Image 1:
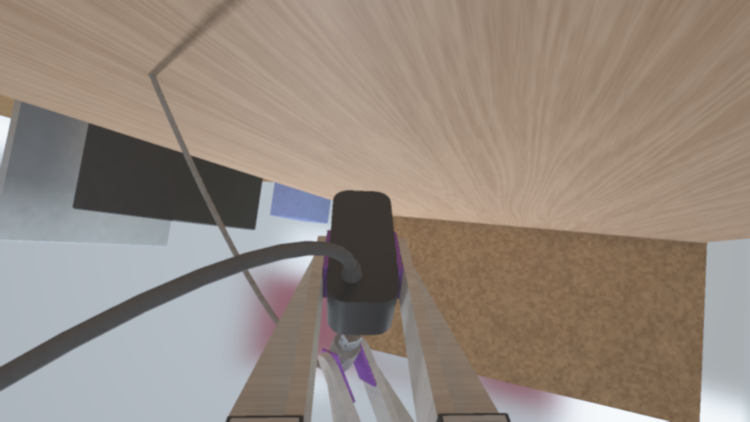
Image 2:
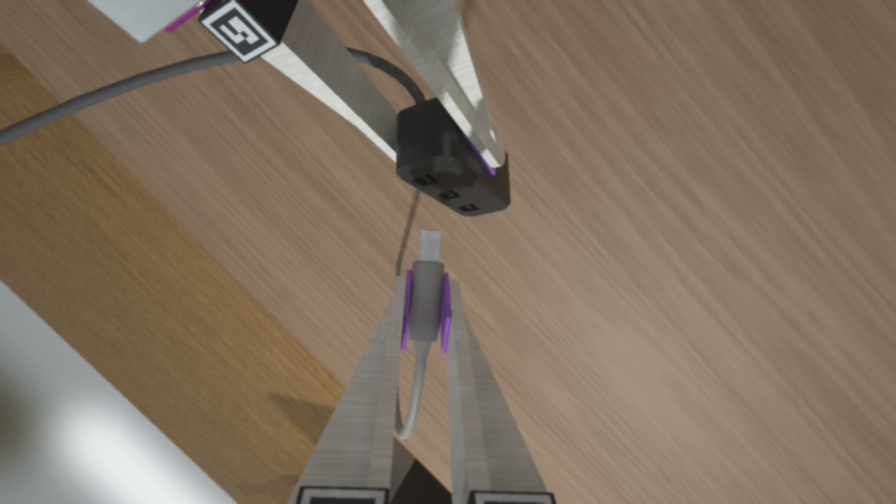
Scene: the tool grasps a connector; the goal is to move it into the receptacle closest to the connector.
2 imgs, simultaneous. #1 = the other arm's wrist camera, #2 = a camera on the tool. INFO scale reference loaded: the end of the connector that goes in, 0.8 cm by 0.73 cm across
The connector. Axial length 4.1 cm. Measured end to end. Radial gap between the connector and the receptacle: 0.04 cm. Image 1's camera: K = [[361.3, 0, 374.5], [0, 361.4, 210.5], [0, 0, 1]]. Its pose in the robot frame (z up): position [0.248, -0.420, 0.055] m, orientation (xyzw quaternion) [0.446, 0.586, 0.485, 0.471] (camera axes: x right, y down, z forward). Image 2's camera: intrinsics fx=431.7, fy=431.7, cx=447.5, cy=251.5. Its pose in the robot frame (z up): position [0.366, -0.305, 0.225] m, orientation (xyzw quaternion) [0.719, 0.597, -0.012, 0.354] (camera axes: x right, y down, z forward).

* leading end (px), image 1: (352, 334)
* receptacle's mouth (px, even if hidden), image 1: (349, 310)
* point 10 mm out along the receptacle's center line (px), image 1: (348, 322)
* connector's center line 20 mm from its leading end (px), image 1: (344, 349)
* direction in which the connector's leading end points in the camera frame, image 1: [0.24, -0.64, -0.73]
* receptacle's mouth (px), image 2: (425, 180)
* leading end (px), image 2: (430, 231)
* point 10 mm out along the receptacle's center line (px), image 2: (425, 204)
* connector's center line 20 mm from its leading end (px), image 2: (426, 283)
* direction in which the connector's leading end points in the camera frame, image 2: [0.07, -0.99, 0.10]
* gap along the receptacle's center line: 22 mm
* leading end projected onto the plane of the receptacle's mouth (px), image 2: (430, 179)
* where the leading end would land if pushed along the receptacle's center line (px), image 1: (353, 310)
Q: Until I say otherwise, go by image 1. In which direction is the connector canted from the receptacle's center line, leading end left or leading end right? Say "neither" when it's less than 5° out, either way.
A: right
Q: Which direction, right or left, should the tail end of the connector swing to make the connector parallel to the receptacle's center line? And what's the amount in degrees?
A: 9° right
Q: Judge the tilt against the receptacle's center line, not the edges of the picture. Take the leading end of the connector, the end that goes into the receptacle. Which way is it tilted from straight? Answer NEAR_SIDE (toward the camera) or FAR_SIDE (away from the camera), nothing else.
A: NEAR_SIDE
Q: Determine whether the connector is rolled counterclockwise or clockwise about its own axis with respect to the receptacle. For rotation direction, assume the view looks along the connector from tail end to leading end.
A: clockwise
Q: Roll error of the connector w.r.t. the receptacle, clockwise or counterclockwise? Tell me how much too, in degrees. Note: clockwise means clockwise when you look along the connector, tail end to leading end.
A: 36° clockwise
